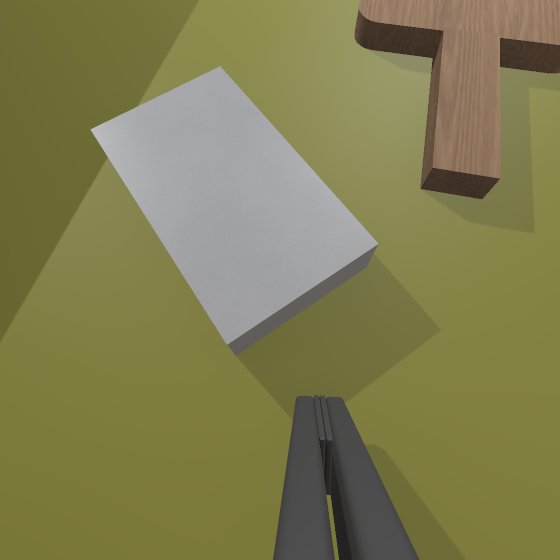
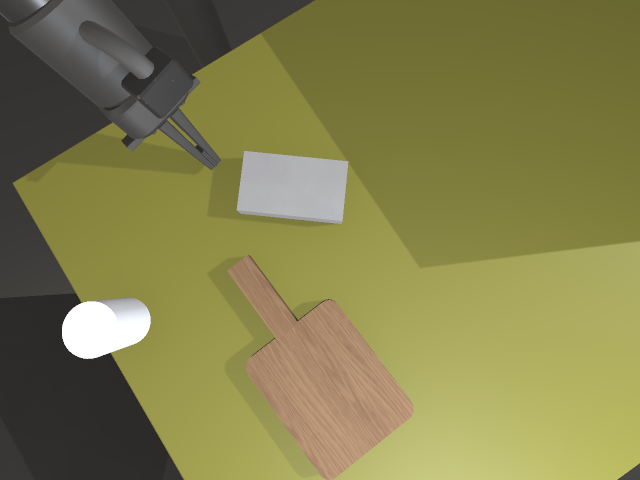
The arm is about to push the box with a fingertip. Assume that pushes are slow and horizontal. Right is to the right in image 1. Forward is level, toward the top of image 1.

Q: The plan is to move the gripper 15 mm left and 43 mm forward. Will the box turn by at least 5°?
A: No
